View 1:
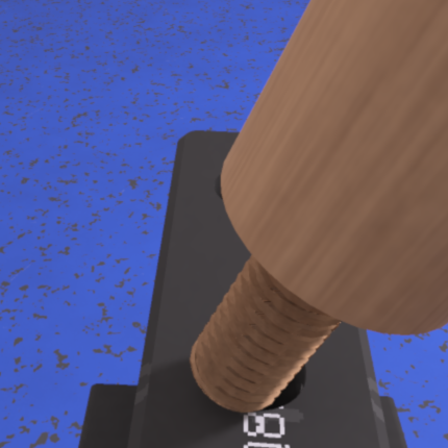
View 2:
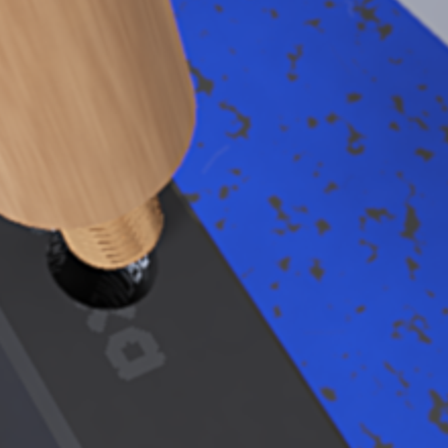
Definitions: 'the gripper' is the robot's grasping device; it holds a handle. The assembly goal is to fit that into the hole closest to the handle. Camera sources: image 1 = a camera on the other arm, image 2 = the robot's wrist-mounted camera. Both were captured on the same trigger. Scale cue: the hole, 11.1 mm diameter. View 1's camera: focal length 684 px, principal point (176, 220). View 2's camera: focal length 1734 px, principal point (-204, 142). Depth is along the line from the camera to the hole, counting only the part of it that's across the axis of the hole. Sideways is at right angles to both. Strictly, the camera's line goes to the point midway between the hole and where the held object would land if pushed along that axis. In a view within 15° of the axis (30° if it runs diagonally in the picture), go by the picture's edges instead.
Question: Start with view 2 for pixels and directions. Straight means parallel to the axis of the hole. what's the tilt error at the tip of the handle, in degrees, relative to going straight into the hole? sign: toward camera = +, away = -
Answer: -12°
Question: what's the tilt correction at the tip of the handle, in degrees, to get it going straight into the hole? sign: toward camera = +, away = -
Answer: +12°
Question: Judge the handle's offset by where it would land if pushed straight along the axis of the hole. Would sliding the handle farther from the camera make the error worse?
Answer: Yes
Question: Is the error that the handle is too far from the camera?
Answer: Yes
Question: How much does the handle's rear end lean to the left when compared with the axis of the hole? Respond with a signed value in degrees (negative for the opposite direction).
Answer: +18
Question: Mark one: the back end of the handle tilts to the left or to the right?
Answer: left
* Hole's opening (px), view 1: (253, 368)
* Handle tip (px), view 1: (233, 370)
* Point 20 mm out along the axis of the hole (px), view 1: (269, 215)
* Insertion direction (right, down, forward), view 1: [0.00, 0.81, 0.59]
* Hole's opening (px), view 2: (102, 259)
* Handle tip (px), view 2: (113, 223)
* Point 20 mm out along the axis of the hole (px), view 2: (146, 158)
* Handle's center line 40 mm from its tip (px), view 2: (31, 19)
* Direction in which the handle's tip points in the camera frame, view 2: [0.32, 0.45, 0.84]
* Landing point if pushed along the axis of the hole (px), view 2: (109, 233)
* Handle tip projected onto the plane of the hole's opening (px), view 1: (232, 383)
